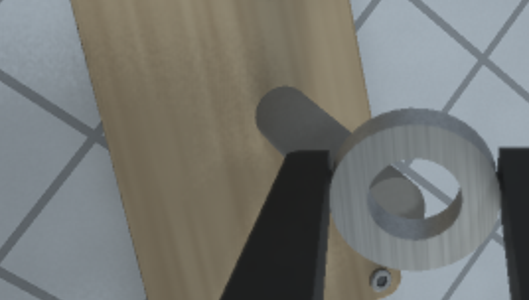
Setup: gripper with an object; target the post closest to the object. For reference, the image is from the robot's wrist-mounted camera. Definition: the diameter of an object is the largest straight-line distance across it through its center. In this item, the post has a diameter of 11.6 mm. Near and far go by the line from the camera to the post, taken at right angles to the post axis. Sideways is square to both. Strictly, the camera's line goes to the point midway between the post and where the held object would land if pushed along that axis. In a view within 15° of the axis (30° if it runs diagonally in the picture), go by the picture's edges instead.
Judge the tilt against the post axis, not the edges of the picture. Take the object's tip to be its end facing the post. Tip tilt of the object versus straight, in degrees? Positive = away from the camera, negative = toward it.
+10.0°
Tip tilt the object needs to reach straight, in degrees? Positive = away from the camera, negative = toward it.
-10.0°
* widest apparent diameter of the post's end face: 77 px
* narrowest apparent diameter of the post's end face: 64 px
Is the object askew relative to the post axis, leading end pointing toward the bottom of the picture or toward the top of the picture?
up
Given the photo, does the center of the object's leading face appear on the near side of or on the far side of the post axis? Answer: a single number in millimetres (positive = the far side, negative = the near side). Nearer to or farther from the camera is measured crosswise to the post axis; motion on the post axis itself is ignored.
-9
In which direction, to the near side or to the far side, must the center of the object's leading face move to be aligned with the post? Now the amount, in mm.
far side, 9 mm
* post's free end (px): x=391, y=214
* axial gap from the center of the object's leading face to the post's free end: 13 mm
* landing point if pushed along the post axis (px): x=376, y=149
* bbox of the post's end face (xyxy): [356, 177, 425, 250]
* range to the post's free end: 15.1 cm
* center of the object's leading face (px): x=414, y=180
